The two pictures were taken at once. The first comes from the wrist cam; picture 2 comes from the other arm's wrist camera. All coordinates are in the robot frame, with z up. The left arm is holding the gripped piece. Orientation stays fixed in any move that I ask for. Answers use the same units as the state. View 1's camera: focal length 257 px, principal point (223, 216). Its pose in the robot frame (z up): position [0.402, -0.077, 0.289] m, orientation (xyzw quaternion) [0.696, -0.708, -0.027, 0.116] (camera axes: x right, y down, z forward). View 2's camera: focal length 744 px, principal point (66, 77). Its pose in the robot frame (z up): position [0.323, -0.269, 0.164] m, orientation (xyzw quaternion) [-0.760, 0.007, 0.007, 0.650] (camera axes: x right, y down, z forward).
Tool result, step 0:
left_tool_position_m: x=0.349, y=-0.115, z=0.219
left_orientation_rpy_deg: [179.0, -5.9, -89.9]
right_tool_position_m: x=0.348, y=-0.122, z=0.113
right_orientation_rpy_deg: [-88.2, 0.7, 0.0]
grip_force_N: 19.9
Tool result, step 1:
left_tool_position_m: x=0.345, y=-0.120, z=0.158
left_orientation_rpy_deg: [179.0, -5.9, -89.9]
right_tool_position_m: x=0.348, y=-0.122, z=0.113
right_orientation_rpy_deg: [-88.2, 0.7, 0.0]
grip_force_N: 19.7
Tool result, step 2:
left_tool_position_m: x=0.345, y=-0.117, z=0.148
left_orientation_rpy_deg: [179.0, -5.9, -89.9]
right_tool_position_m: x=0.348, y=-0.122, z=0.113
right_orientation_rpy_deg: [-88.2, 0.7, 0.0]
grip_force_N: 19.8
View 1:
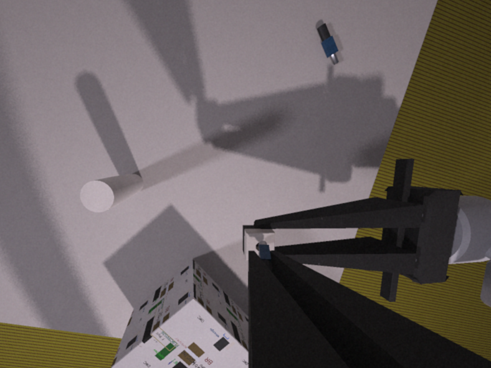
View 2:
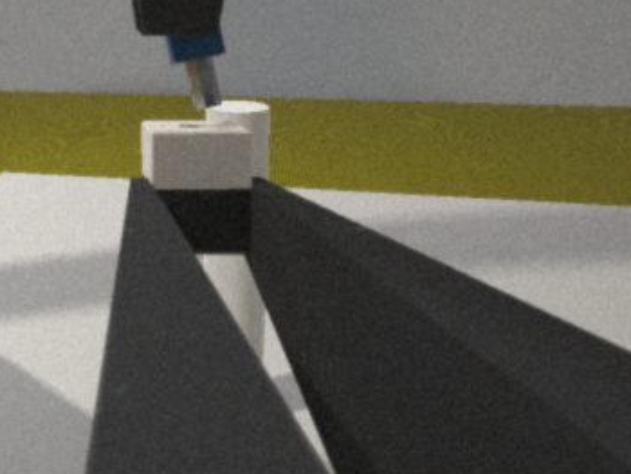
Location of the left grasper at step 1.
x=0.345, y=-0.120, z=0.158
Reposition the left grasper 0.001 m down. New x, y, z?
x=0.345, y=-0.117, z=0.147
